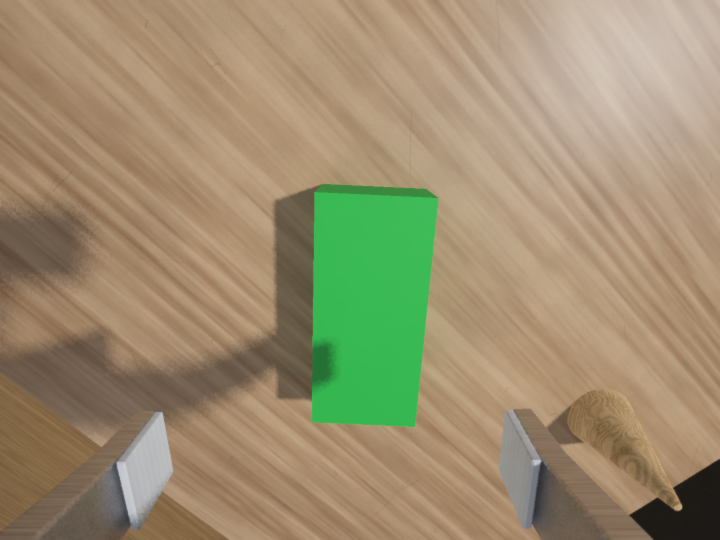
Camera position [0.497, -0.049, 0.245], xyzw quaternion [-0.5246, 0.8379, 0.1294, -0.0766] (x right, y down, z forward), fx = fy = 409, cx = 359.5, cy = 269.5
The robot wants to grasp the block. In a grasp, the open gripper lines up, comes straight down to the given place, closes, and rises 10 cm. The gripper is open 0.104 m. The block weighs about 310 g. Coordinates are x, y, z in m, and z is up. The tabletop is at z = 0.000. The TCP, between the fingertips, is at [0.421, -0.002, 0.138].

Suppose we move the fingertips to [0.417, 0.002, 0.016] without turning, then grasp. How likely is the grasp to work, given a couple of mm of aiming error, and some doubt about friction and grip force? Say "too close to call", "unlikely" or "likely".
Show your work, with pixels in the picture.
Open fingertips: [258, 306] and [431, 305]
Their height above the table: 0.016 m
Way in: clear.
The fingers overlap it by 0.026 m from their tips.
Width at the pads: 0.060 m
Once gripped, the pads press on it head-on.
Weight: about 310 g
Center of mass: [368, 305], 0.002 m horizontally from the middle of where it's gripped
The pads can hold that.
Answer: likely

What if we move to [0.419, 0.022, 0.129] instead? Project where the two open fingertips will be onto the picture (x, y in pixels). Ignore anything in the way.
[127, 452] and [429, 450]

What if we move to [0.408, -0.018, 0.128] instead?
[244, 431] and [551, 429]

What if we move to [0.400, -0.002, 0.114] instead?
[228, 437] and [499, 436]

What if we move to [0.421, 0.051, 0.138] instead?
[36, 498] and [350, 497]

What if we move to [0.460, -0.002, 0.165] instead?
[19, 395] and [479, 392]

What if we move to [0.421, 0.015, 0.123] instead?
[149, 428] and [442, 426]

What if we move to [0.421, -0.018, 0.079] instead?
[259, 336] and [493, 334]

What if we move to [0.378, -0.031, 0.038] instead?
[335, 355] and [520, 354]
